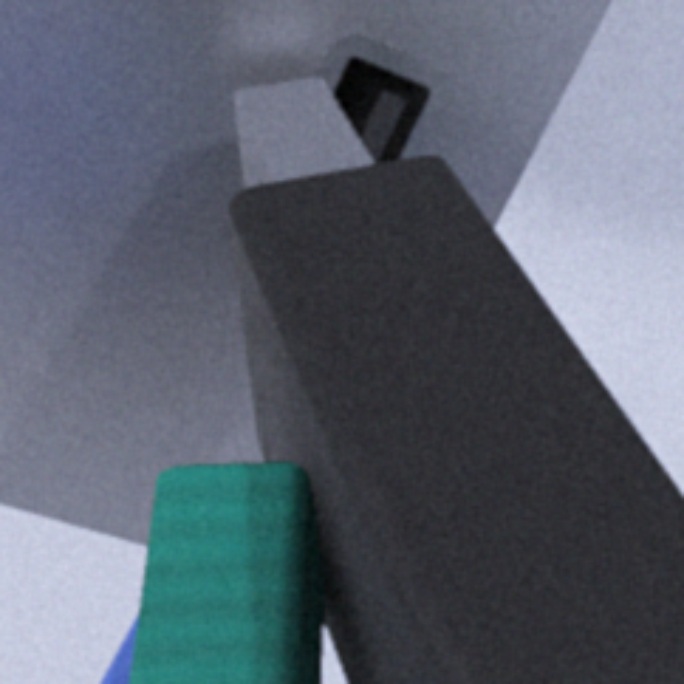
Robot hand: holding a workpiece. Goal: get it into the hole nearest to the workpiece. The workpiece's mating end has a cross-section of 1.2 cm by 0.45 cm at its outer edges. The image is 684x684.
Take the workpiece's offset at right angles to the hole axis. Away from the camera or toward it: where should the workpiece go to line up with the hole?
Away from it
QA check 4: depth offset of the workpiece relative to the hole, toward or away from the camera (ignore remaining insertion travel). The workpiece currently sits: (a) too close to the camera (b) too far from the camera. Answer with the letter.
a
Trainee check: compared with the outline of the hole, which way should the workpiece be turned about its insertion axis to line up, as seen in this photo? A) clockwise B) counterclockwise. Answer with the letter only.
A
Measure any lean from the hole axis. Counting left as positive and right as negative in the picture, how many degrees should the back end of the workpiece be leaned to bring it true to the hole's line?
7.2°
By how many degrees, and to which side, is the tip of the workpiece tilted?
7.2° to the left
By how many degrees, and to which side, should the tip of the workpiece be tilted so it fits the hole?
7.2° to the right
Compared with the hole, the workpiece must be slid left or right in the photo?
Right
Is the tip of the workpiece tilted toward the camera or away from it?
toward
